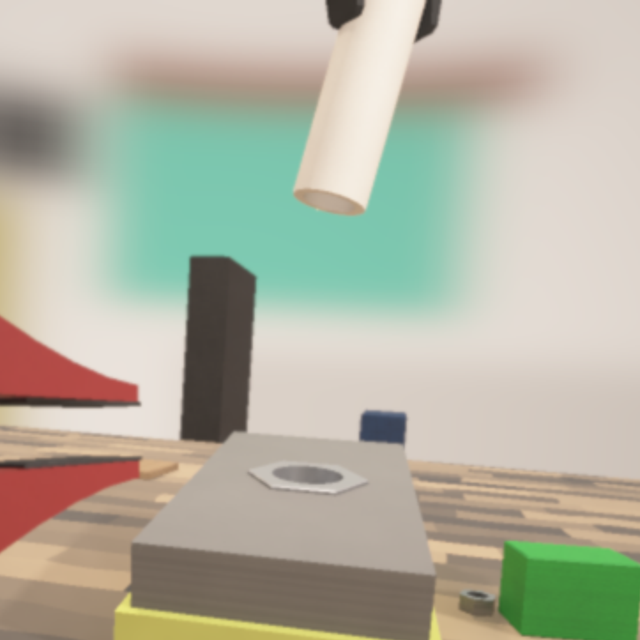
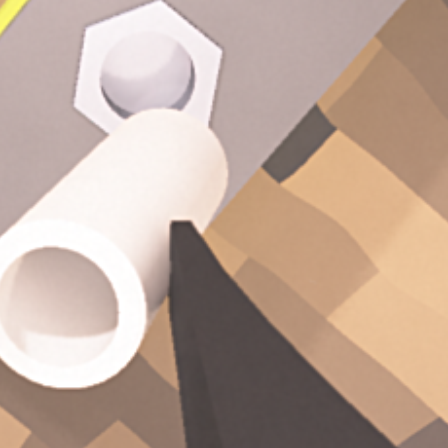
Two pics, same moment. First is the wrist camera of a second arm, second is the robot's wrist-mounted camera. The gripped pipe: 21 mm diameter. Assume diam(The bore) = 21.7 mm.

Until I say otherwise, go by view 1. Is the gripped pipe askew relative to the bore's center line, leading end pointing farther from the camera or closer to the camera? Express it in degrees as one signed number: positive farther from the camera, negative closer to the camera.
-9

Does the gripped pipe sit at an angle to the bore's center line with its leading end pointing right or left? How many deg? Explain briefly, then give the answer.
Leading end at (328, 202)
50 mm back along its center line: (378, 27)
If it were straight, that would be at (341, 10)
The difference has a component of 39.3 px right
At about 3.7 px/mm, that's 39.3 / 3.7 = 10.6 mm
Its back end leans asin(10.6 / 50) = 12° that way, so its leading end points left
Answer: left, 12°

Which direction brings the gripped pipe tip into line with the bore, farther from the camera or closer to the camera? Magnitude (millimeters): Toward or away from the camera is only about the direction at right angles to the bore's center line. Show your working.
Leading end at (328, 202), bore at (307, 474)
Gap along the axis ≈ 79.5 mm
Pushed straight in, it lands at (311, 474)
Its miss has a component of 0.8 px farther from the camera
Scale that way ≈ 0.81 px/mm
Offset = 0.8 / 0.81 = 1.0 mm
Answer: closer, 1.0 mm

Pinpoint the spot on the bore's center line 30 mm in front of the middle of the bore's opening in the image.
(313, 376)

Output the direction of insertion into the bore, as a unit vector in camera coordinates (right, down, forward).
[-0.04, 0.98, 0.19]

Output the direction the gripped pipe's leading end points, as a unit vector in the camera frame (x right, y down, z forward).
[-0.27, 0.96, 0.06]

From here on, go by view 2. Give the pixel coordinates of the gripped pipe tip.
(164, 170)

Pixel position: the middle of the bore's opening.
(147, 78)

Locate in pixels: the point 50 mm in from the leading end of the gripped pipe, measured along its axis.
(86, 269)

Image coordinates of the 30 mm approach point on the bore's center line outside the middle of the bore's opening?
(155, 106)

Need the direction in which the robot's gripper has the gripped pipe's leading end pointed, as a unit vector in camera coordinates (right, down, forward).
[0.26, -0.23, 0.94]

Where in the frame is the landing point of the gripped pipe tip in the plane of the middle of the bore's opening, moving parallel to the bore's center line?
(141, 78)

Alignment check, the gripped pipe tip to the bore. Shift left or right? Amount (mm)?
right, 1.5 mm

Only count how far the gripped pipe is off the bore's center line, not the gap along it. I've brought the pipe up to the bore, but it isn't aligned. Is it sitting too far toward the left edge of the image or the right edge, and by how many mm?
The left edge, 1.5 mm

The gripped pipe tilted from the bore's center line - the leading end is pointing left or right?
right

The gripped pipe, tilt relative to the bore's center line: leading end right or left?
right
